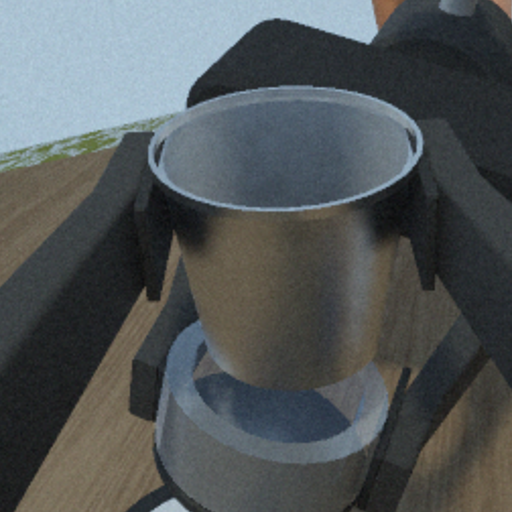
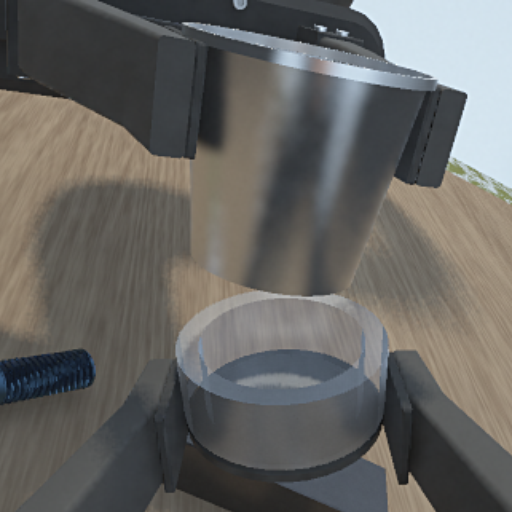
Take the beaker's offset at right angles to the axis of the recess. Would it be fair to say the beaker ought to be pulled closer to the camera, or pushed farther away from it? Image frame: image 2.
pulled

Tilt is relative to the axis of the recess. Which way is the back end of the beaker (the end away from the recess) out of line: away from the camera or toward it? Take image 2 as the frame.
Away from the camera

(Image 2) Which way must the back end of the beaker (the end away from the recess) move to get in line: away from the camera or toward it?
Toward it

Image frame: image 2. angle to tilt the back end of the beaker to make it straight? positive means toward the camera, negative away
+6.6°

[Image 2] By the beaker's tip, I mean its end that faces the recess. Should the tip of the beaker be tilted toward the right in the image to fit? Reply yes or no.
yes

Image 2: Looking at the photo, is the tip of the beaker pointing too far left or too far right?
It's pointing too far left.

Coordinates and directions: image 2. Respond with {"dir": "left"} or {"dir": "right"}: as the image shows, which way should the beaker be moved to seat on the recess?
{"dir": "right"}
